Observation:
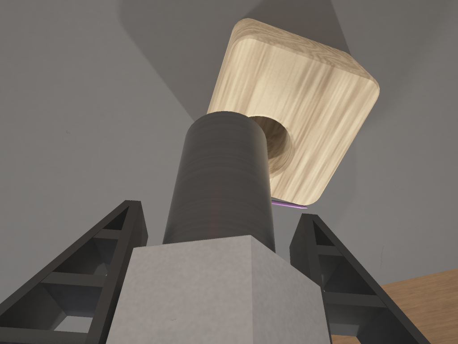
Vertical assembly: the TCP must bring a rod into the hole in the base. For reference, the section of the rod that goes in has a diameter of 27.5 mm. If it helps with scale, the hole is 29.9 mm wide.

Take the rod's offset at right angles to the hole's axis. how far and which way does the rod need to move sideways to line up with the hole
12 mm right
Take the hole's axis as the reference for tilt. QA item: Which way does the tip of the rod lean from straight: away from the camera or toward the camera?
The tip leans 9° toward the camera.
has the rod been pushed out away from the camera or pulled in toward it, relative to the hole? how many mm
pulled in toward the camera, 17 mm
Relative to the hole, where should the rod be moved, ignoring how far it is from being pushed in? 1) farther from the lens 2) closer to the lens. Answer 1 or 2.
1
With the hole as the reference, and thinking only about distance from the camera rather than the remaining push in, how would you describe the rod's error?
Closer to the camera than the target
